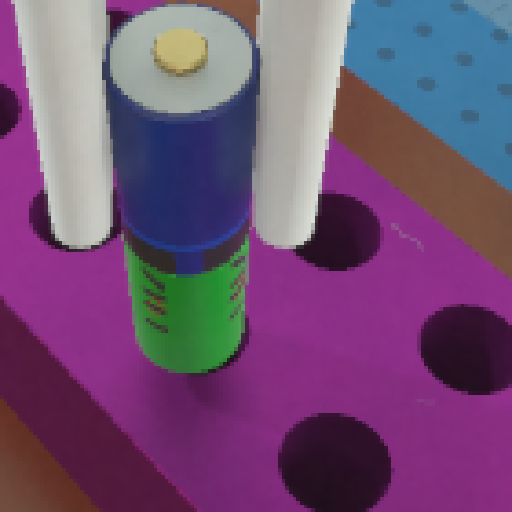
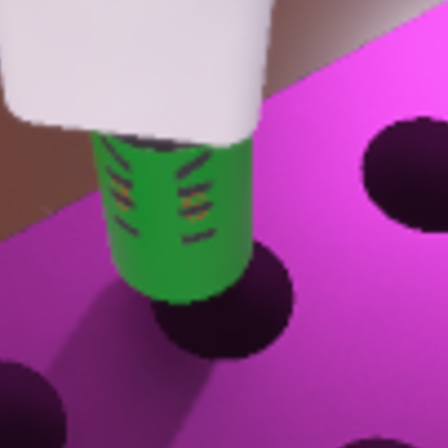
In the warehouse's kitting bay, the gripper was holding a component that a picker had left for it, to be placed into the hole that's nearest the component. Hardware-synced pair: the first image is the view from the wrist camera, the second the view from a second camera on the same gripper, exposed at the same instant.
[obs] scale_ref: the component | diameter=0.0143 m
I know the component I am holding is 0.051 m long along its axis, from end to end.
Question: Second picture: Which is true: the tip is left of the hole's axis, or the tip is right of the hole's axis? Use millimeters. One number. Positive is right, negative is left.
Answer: -4
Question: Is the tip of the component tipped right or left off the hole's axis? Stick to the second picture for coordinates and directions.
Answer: Right
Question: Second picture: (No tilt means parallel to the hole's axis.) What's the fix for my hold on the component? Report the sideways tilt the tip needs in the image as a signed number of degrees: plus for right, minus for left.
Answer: -4°
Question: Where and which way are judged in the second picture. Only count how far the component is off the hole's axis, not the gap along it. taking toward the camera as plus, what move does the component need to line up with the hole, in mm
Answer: +2 mm
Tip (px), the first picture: (188, 326)
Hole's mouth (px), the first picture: (197, 328)
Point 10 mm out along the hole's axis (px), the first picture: (199, 288)
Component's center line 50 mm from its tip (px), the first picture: (180, 57)
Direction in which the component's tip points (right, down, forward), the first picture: [0.02, 0.48, 0.88]
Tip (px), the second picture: (181, 241)
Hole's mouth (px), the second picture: (222, 294)
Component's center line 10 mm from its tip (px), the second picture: (176, 182)
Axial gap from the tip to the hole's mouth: 8 mm
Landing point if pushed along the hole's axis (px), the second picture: (180, 277)
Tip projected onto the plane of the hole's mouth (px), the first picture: (187, 356)
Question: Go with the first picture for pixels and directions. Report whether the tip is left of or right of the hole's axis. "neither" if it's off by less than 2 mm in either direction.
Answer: neither
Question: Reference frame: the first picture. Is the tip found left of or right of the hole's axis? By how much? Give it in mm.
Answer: Left, 1 mm
